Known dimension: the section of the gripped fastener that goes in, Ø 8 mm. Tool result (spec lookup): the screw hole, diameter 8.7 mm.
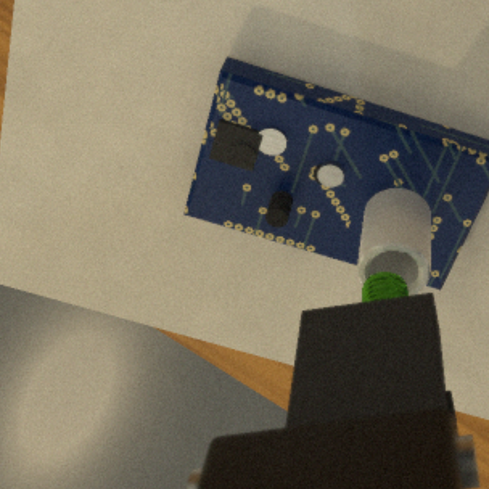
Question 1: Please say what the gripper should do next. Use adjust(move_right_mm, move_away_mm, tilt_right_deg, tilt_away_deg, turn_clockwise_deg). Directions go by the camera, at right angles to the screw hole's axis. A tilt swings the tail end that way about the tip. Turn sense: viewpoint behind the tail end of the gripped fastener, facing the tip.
adjust(1.3, -1.1, -4, 1, 0)

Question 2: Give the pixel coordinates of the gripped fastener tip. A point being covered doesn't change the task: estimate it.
(385, 288)

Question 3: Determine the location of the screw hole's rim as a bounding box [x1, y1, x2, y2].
[368, 253, 418, 292]

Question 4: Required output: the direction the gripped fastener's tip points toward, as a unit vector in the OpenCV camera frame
[-0.01, -0.49, 0.87]

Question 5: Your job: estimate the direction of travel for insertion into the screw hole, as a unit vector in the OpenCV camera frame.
[0.06, -0.51, 0.86]

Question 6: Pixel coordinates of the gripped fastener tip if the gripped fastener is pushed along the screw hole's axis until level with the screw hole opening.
(385, 277)
